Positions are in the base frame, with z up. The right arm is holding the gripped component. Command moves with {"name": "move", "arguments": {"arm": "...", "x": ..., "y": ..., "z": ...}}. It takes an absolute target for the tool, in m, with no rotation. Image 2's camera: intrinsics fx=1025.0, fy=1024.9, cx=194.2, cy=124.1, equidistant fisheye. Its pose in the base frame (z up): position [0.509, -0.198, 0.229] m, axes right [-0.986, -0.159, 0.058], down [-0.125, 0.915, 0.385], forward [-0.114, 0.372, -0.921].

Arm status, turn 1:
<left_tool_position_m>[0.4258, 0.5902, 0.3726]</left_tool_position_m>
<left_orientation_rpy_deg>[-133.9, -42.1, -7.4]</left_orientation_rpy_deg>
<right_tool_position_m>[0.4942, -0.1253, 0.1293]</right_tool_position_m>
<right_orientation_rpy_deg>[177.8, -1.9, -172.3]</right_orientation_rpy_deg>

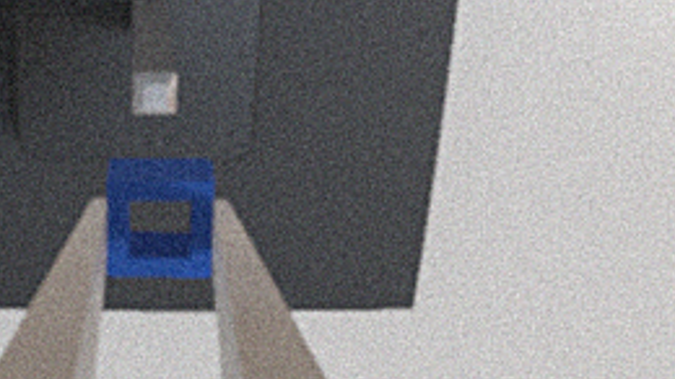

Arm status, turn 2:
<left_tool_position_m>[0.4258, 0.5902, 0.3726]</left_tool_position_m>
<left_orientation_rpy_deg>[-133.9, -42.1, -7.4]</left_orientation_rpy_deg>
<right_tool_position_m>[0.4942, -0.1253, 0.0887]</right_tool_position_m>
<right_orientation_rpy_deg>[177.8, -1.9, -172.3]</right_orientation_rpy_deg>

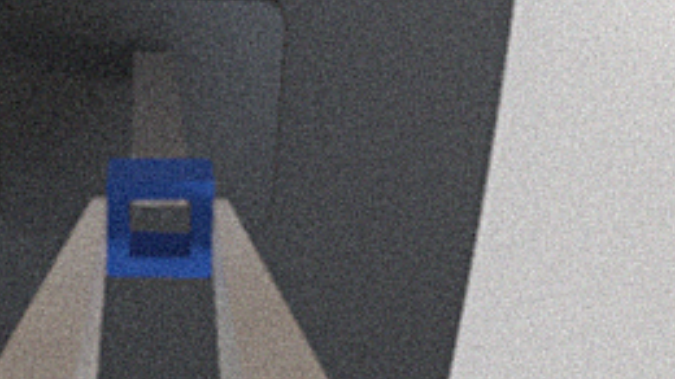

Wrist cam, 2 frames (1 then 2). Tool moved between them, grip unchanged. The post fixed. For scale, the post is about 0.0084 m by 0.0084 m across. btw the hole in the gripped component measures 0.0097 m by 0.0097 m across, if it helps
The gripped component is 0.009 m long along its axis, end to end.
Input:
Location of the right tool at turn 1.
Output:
[0.4942, -0.1253, 0.1293]
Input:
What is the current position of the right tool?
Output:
[0.4942, -0.1253, 0.0887]
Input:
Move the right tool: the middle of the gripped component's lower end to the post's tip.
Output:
{"name": "move", "arguments": {"arm": "right", "x": 0.4944, "y": -0.1274, "z": 0.0866}}
